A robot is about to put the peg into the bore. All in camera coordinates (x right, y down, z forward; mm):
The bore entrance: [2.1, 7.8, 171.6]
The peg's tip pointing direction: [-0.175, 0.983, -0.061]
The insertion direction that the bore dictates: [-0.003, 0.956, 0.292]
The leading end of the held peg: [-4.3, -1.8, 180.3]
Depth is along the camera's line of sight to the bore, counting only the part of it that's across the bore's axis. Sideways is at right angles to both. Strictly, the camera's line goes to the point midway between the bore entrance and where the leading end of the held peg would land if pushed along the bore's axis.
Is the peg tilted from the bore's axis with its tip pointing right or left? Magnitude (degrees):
10 degrees left
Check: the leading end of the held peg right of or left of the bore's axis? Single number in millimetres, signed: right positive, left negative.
-6
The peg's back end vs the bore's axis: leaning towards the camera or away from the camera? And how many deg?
21 degrees away
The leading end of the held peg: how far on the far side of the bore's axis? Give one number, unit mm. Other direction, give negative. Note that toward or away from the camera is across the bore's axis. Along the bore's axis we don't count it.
11
